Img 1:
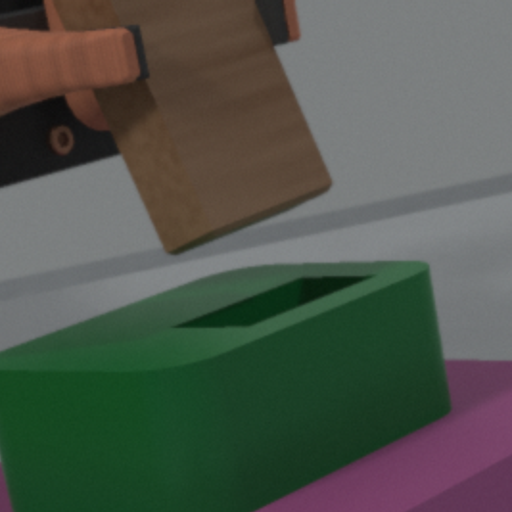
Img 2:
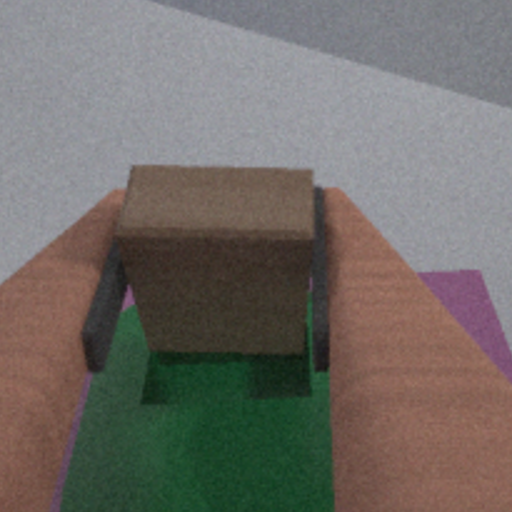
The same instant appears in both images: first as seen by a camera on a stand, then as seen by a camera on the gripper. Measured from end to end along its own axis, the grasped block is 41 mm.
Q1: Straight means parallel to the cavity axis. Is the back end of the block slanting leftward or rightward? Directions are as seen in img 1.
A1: It slants leftward.

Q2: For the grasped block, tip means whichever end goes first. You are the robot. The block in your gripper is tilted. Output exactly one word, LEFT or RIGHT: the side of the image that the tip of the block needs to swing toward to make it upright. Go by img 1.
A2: LEFT

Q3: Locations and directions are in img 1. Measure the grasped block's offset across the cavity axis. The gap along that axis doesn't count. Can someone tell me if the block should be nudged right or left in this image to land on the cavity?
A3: It should be nudged right.

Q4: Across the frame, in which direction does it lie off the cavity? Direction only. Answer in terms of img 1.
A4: left

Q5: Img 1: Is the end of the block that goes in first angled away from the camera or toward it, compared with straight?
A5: toward
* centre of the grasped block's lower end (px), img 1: (253, 223)
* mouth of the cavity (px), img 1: (276, 300)
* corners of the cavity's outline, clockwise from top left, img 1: (170, 327), (302, 277), (377, 275), (247, 327)
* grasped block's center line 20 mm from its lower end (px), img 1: (195, 92)
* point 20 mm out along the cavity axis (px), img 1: (250, 164)
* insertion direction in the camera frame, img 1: [0.15, 0.92, 0.36]
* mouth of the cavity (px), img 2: (228, 361)
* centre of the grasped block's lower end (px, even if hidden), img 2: (229, 321)
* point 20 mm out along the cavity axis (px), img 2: (223, 282)
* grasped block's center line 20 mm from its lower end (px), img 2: (224, 267)
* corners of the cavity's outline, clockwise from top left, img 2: (153, 329), (307, 322), (312, 396), (139, 405)
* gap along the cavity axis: 11.7 mm
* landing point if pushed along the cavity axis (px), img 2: (232, 365)
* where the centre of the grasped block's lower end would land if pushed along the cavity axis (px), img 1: (268, 302)
